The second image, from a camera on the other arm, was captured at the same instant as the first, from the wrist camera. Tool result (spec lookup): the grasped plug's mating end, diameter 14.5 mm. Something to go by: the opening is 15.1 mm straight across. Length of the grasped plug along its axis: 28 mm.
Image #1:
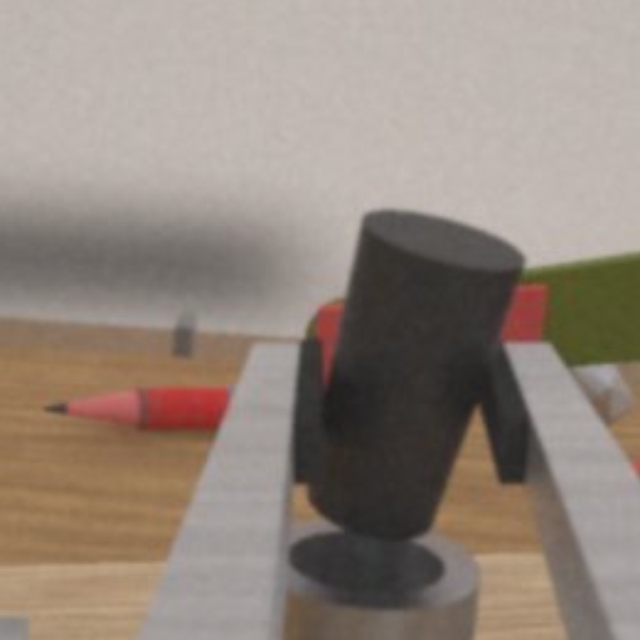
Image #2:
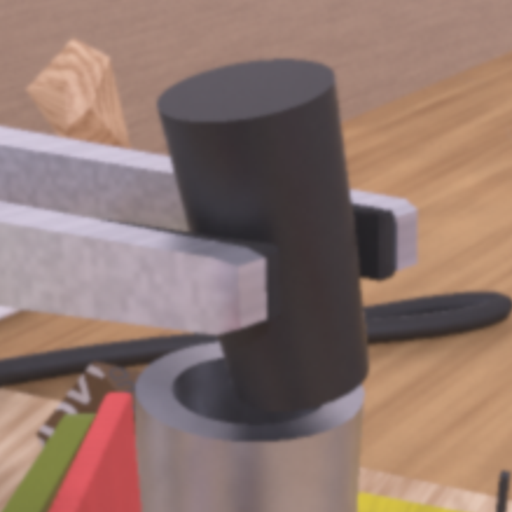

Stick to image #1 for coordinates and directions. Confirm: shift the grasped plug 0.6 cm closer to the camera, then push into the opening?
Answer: No. Tilt the grasped plug's top 9° left and 8° farther from the camera, pivoting on its leading end. Then make that move, and guide it straight in.
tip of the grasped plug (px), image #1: (370, 505)
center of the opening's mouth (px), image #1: (366, 560)
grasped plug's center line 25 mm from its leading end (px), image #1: (435, 270)
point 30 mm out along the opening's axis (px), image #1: (396, 246)
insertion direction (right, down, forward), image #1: [-0.09, 0.97, 0.22]
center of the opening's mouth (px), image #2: (250, 389)
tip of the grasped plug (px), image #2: (301, 376)
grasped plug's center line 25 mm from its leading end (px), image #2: (252, 123)
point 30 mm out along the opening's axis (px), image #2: (258, 83)
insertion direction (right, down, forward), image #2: [-0.08, 0.88, 0.47]
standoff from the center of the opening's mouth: 0.3 cm
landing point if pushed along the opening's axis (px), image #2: (300, 408)
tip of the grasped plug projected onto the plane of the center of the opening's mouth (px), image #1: (367, 537)
